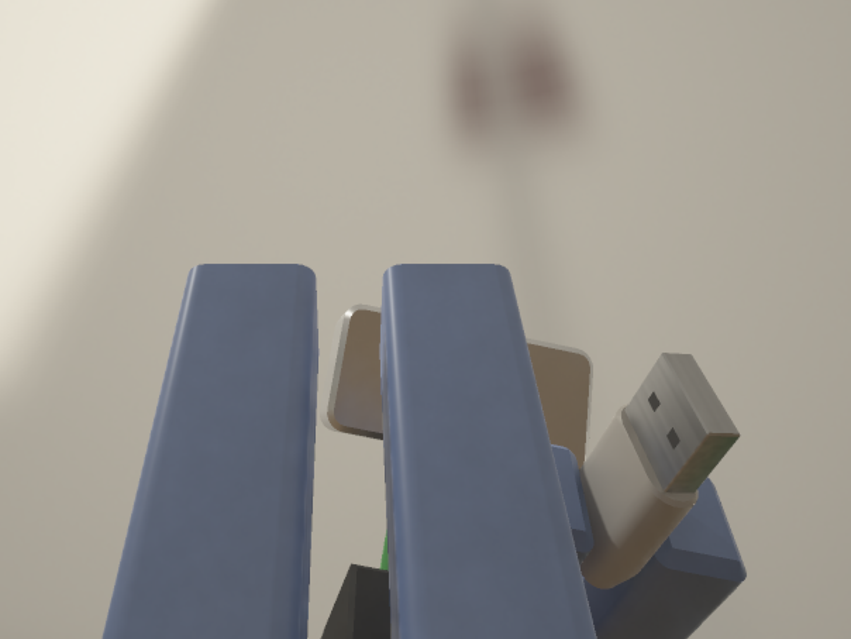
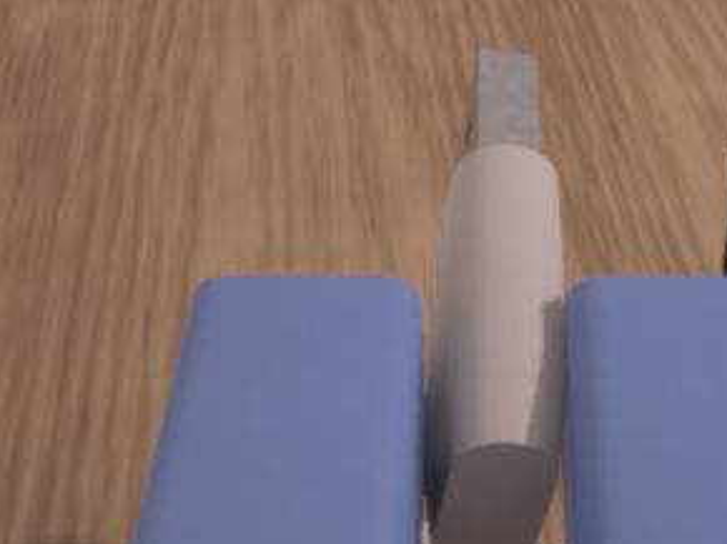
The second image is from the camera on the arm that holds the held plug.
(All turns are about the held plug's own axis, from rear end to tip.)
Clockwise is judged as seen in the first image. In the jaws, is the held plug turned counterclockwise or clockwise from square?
Counterclockwise

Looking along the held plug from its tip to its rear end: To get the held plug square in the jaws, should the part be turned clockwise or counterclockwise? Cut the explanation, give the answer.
Clockwise

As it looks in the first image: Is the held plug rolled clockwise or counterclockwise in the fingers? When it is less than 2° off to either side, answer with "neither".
Counterclockwise

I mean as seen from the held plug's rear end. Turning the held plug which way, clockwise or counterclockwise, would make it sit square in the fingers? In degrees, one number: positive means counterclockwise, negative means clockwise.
+11
